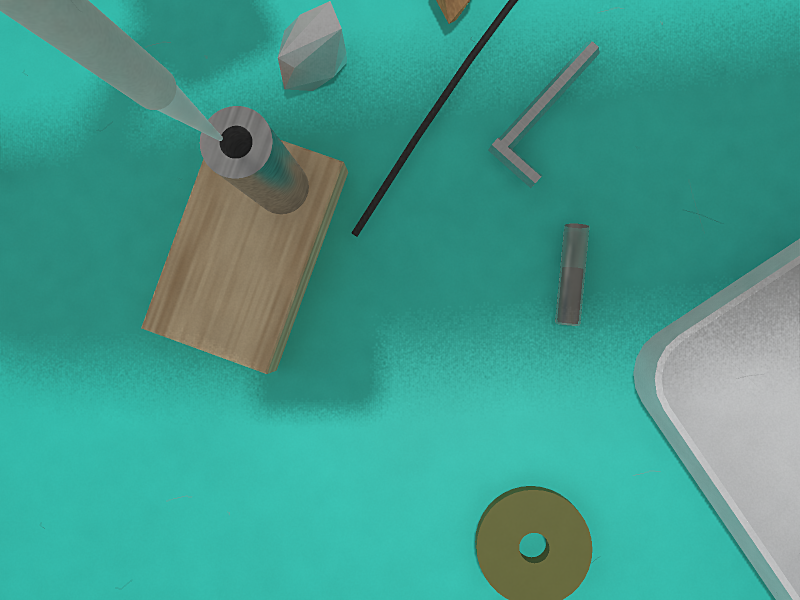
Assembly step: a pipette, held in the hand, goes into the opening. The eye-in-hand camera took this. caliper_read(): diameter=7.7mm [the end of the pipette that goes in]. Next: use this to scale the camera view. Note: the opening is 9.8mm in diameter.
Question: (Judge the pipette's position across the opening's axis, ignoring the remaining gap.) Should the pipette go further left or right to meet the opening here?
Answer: right
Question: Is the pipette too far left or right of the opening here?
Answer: left
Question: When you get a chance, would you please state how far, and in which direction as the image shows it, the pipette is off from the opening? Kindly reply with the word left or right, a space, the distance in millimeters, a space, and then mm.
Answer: left 1.8 mm
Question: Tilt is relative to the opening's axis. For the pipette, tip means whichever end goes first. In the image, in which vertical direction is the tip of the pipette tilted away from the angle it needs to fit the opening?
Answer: Up
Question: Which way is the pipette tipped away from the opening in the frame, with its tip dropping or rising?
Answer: rising
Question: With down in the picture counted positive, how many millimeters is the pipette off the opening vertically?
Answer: 1.6 mm
